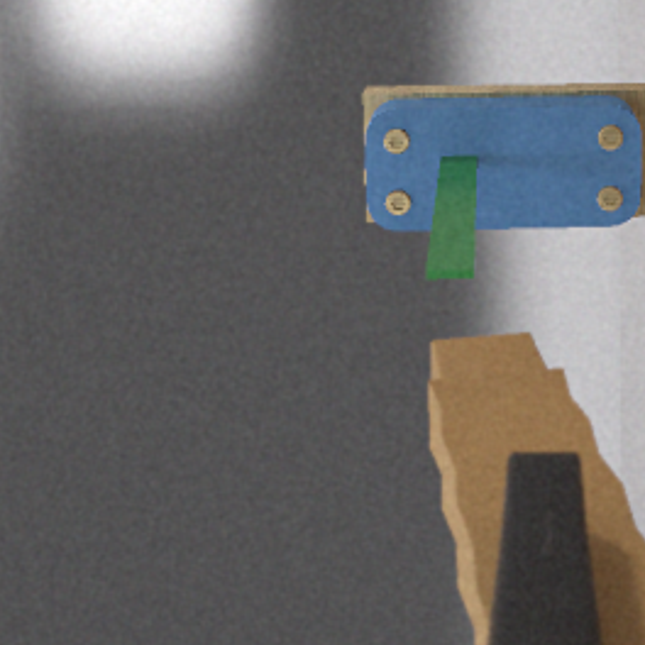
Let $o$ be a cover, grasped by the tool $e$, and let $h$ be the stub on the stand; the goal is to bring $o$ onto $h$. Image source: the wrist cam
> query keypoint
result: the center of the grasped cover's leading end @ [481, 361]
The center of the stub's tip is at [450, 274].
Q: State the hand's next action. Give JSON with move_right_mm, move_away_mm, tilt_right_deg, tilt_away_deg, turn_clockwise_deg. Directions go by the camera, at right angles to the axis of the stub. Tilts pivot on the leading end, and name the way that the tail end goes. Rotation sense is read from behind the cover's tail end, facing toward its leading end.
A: {"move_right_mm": -4.2, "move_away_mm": -0.7, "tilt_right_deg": -8, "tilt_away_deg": 4, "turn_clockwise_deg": 0}

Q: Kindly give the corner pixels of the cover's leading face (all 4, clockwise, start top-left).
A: [430, 339], [530, 330], [531, 383], [431, 393]

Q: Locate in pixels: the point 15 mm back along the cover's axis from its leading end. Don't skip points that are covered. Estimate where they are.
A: [503, 425]

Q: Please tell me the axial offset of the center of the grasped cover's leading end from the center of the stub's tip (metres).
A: 0.0223 m

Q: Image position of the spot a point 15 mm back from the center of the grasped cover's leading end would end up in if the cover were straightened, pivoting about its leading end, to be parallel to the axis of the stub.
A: [481, 435]

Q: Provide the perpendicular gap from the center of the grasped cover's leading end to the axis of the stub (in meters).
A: 0.0042 m
